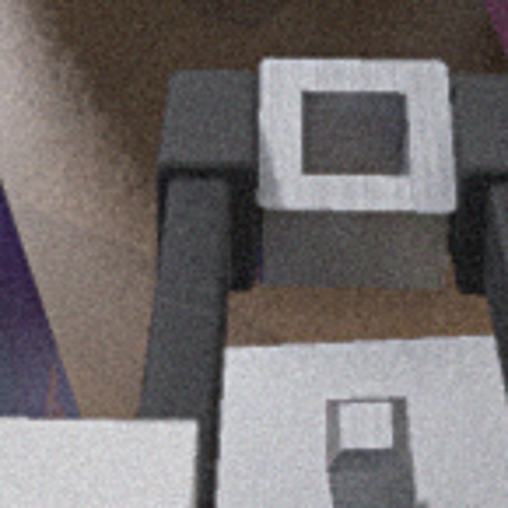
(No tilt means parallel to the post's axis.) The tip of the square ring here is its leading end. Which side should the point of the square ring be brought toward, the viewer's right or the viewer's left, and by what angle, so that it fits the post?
The viewer's right, 7°

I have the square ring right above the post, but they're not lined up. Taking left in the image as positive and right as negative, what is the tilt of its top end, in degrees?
-7°

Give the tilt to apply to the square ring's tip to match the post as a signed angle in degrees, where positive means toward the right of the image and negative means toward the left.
+7°

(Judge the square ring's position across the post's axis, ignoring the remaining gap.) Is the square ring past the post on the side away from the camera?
Yes

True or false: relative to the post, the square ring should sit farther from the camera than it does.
False

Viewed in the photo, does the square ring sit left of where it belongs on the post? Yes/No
No

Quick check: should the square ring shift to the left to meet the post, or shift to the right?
It should shift to the left.
